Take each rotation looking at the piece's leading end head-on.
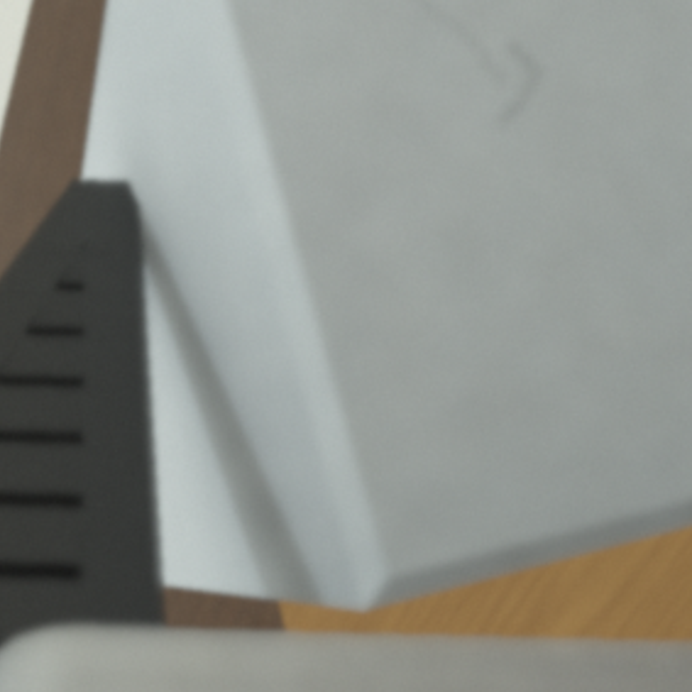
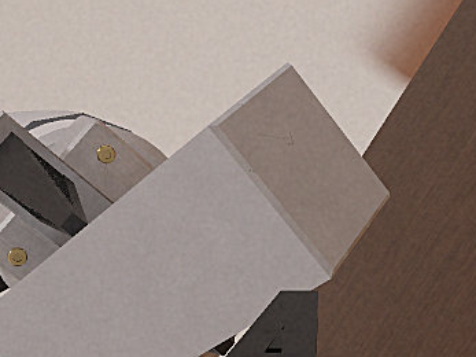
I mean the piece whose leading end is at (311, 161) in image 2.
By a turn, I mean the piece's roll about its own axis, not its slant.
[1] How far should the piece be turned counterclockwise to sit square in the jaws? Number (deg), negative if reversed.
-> 15

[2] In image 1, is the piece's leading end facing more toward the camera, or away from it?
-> away

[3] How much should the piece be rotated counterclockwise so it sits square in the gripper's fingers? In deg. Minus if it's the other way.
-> 15
